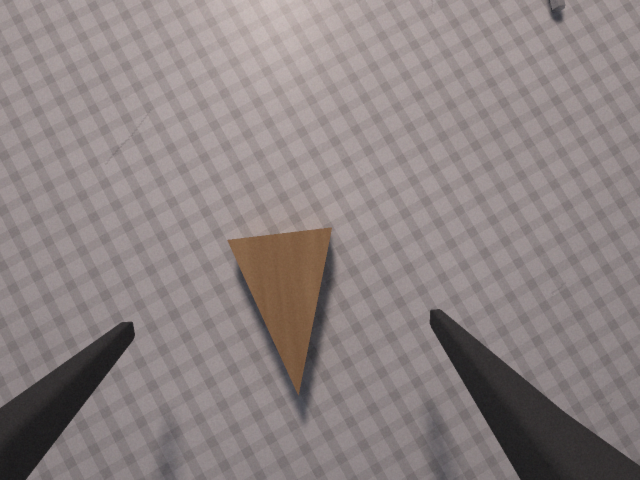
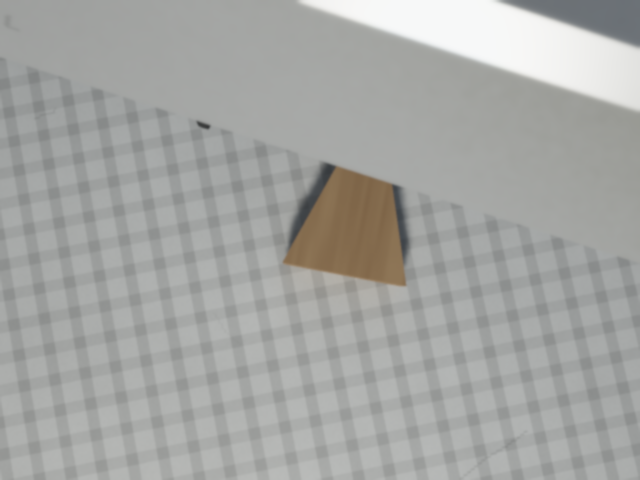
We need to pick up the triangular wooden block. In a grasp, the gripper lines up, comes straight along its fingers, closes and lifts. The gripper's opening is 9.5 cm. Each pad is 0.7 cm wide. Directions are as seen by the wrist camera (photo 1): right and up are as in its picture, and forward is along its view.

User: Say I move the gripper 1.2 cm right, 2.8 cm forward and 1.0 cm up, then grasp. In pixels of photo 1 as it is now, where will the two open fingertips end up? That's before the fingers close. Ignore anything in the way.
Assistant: (198, 288) and (440, 279)

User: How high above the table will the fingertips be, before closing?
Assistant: 0.9 cm

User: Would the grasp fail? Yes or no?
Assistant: No
